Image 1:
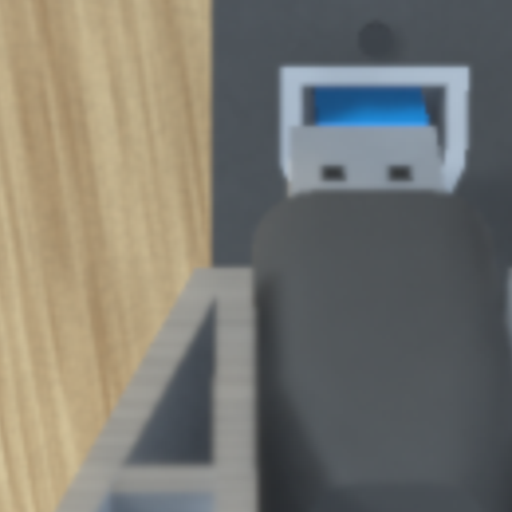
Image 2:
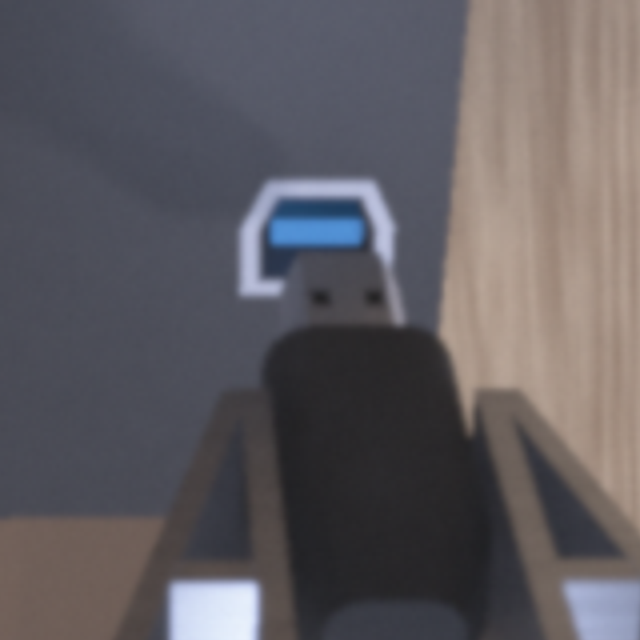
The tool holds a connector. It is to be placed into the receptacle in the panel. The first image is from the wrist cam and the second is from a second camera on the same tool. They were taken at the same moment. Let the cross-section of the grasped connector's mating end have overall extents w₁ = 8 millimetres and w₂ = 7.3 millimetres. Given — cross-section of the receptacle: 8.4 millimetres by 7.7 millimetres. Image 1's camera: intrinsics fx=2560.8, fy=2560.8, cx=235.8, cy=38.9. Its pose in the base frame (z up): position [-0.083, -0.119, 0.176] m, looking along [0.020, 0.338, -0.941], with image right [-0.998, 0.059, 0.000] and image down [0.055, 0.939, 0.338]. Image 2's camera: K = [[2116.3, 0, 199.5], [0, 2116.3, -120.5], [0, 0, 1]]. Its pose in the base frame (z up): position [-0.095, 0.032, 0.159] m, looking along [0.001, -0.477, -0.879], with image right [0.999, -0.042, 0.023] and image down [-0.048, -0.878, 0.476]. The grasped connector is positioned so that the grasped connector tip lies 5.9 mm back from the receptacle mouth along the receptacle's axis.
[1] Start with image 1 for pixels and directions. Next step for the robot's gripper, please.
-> Tilt the connector's tail end 5.4 deg closer to the camera, pivoting on its tip. Shift the connector 1.0 mm right. Then push it straight in.
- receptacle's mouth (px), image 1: (373, 147)
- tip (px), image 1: (360, 182)
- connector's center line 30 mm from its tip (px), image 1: (388, 500)
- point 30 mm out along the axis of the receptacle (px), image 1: (405, 390)
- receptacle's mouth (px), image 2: (317, 238)
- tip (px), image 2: (338, 295)
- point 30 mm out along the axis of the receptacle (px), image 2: (354, 558)
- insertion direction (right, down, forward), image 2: [-0.02, -0.48, 0.88]
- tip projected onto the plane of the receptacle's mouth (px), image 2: (331, 241)
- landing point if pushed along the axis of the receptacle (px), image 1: (355, 142)

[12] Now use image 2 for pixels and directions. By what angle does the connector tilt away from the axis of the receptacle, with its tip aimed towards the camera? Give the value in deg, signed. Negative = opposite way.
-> -5.3

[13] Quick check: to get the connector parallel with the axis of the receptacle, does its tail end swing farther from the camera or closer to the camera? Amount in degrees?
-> farther, 5.3 deg
